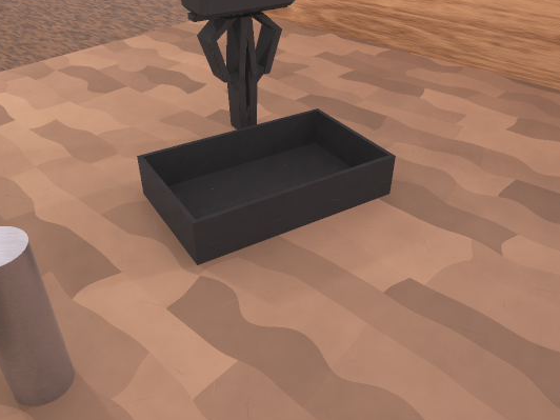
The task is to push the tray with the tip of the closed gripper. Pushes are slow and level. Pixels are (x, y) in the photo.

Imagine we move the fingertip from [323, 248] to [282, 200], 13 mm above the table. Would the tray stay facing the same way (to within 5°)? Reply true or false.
true
